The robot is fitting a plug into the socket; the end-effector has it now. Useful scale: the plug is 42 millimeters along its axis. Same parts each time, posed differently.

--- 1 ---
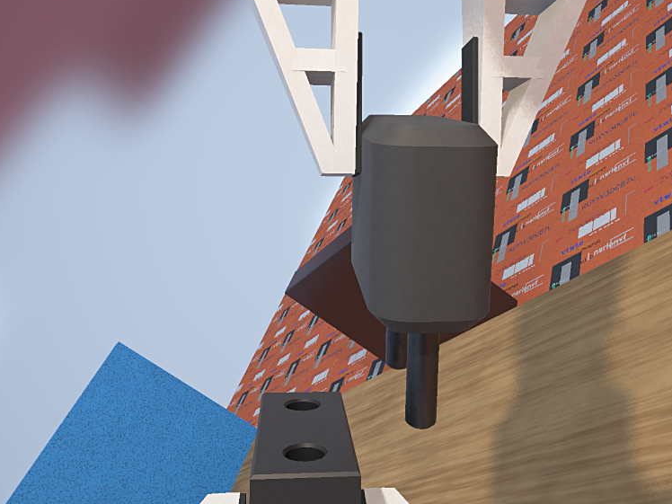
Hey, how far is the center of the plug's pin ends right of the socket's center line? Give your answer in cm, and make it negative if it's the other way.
+1.56

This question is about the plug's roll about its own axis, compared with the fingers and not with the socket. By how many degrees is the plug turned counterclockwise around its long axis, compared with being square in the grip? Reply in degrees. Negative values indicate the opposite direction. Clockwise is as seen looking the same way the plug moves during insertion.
0

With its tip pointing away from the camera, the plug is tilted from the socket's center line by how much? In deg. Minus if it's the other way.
+9

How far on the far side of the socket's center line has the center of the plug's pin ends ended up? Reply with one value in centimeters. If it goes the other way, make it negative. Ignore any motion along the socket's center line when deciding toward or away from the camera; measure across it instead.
+0.43
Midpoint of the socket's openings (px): (303, 425)
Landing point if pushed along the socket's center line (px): (407, 416)

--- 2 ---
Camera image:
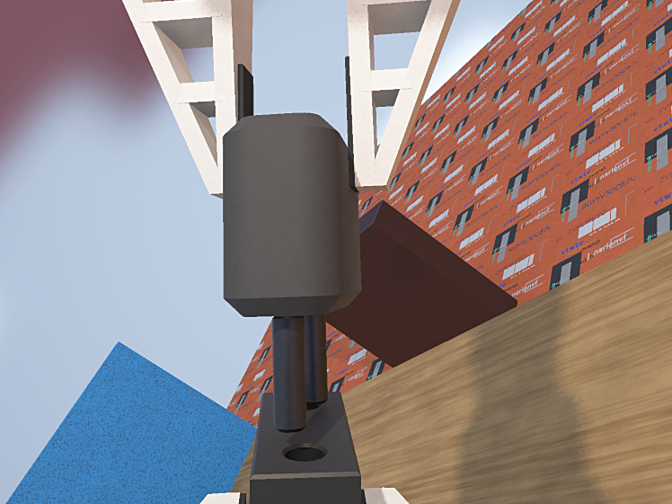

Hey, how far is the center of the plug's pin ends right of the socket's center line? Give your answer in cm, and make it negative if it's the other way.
0.00

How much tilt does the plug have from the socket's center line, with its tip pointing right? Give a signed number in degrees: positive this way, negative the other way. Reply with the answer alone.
+2

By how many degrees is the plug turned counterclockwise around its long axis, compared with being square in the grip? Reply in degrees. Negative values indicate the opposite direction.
0

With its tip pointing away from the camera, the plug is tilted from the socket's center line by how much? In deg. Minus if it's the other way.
-8

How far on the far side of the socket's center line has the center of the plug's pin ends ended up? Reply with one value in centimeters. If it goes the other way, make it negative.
-0.02
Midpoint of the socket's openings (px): (303, 425)
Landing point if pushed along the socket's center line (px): (303, 426)

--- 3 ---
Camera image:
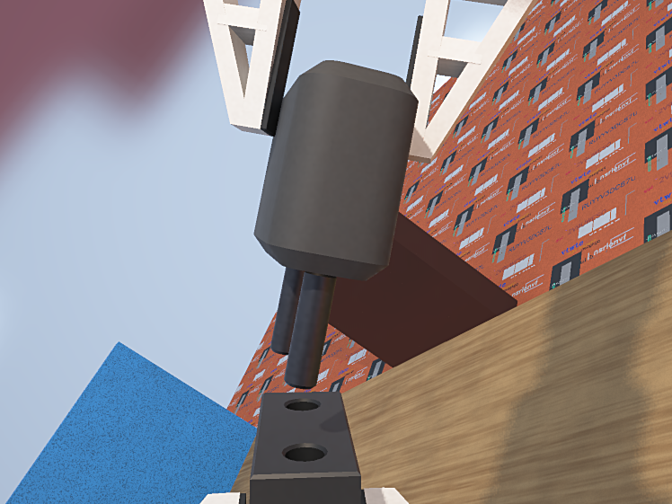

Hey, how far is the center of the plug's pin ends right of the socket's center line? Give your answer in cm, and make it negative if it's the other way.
-0.20

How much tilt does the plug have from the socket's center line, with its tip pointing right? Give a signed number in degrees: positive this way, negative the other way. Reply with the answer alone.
-10

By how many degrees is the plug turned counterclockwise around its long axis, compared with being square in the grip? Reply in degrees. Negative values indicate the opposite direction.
+19

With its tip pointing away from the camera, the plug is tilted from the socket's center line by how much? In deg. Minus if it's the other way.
-3

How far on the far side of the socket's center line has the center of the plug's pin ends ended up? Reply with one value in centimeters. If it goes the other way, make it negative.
-0.15
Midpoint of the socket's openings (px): (303, 425)
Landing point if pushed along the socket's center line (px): (289, 430)

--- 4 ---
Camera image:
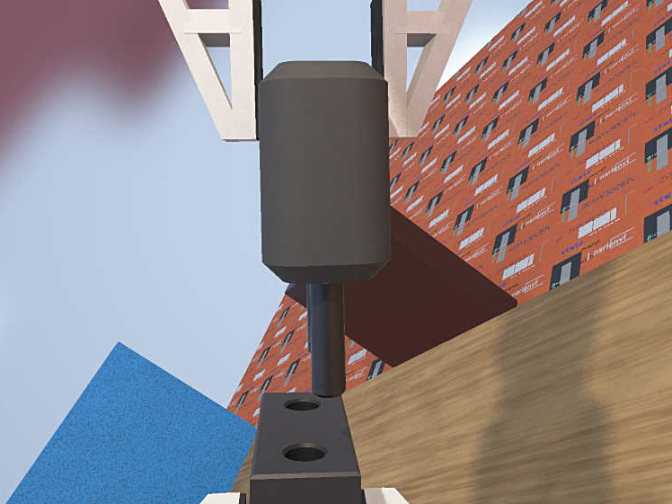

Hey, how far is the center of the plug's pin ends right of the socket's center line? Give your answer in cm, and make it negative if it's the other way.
+0.30

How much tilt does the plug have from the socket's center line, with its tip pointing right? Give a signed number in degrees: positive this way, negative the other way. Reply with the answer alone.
+2

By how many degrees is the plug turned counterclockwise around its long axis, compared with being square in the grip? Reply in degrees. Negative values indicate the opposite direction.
0

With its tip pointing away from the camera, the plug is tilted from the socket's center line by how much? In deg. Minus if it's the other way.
+1

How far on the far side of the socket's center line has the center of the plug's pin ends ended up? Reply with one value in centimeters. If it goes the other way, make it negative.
-0.30
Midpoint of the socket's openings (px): (303, 425)
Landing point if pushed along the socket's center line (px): (324, 433)

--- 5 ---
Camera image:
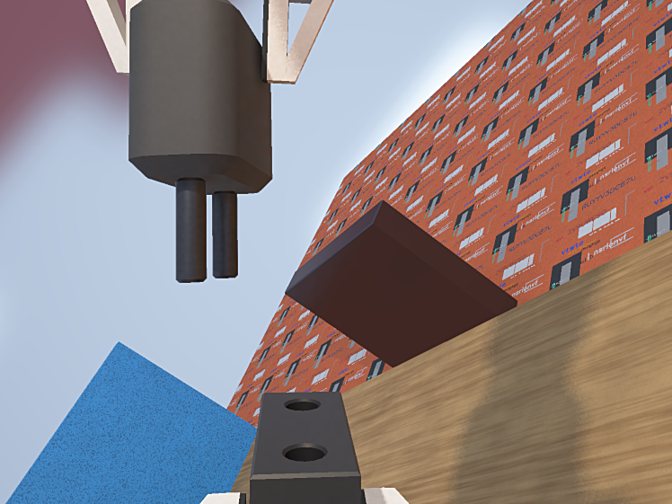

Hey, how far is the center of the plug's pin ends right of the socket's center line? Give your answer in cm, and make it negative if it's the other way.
-1.44

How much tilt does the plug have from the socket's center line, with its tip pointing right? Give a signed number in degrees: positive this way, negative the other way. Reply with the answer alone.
+1

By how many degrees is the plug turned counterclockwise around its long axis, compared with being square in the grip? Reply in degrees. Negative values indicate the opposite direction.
-9

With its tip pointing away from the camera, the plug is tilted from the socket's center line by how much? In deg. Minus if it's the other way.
-6

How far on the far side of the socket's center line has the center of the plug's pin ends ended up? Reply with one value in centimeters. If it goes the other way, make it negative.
+0.97
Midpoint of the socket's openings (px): (303, 425)
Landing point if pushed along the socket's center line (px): (208, 407)

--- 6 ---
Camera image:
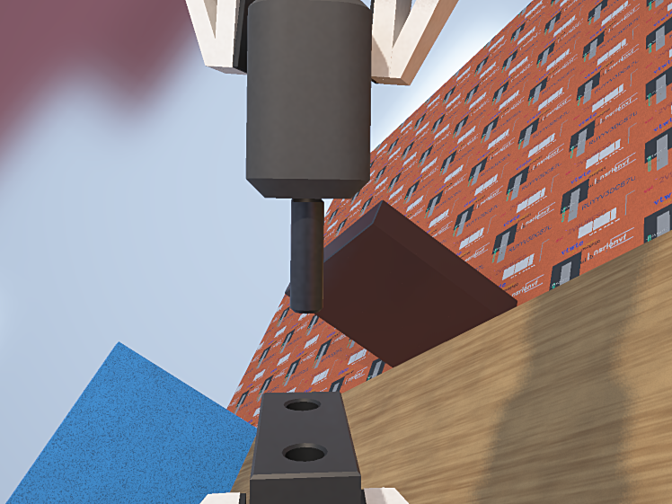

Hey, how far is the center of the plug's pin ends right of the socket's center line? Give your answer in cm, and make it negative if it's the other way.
0.00

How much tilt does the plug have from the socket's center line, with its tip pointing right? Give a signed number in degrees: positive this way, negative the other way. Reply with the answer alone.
0

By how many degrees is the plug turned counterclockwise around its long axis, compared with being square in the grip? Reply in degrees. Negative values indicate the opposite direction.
+23

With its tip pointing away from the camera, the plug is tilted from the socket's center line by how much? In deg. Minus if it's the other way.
0

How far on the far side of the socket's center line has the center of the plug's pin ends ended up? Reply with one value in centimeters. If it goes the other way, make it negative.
+0.02
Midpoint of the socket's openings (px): (303, 425)
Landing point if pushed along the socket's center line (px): (303, 425)

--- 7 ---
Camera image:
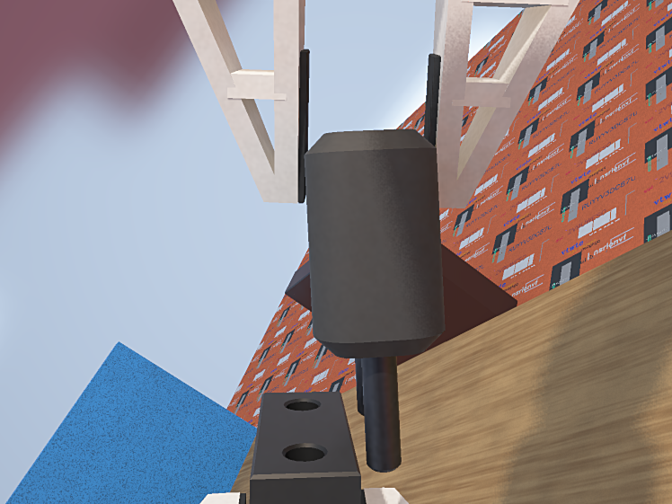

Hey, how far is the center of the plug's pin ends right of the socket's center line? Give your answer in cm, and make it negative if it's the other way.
+1.06

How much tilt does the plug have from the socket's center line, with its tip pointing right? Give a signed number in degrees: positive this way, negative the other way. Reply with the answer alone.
+3

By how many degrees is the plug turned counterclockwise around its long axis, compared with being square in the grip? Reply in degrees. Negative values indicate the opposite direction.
+2

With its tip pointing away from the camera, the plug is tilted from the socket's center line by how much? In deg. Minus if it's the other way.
0

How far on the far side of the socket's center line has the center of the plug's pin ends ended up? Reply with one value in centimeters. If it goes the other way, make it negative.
-0.50
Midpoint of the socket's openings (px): (303, 425)
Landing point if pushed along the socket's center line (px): (377, 439)

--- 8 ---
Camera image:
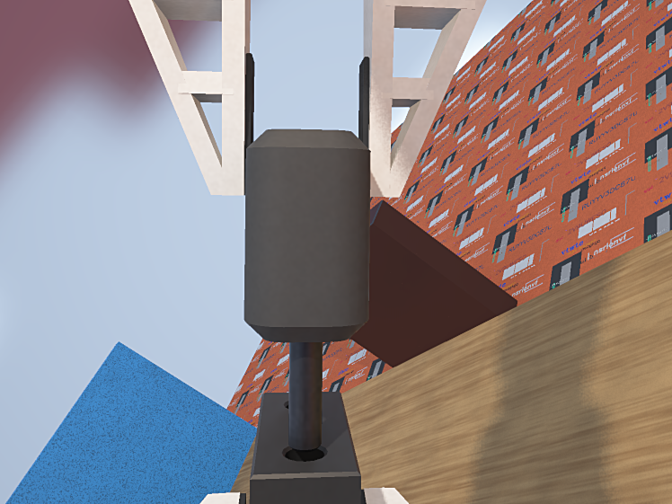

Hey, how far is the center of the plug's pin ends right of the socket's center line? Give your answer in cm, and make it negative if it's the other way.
0.00

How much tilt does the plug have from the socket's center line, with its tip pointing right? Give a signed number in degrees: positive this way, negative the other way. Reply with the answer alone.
0

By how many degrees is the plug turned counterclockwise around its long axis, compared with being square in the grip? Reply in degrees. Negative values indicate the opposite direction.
0

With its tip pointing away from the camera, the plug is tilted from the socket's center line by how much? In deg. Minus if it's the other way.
0

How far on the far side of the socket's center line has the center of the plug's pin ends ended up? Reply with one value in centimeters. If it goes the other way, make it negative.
0.00
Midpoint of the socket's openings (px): (303, 425)
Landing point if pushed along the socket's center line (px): (303, 425)
